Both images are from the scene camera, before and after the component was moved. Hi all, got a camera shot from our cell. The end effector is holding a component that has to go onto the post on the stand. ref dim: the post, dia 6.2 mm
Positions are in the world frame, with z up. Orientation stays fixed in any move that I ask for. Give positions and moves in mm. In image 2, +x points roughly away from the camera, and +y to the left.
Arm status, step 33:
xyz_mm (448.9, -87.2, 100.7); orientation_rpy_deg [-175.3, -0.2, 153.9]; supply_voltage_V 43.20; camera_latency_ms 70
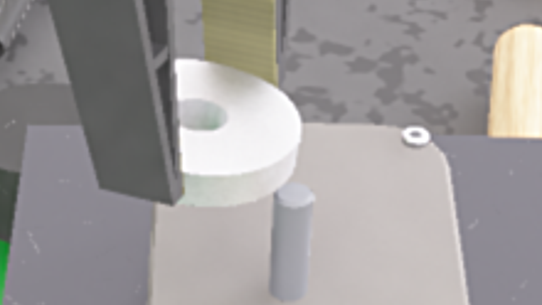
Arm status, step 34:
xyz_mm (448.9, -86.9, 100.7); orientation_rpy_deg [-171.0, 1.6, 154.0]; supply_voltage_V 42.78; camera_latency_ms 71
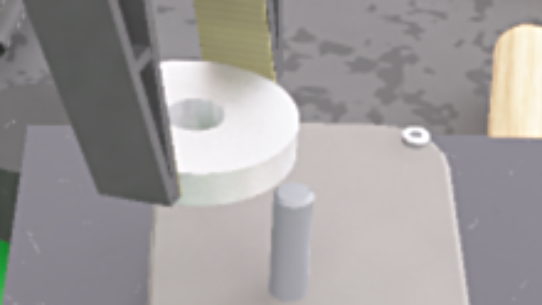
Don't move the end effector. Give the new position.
(448.9, -86.9, 100.7)

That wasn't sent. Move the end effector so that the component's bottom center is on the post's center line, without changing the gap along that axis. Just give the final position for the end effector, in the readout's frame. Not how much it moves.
(441.6, -102.2, 100.7)

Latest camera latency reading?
71 ms
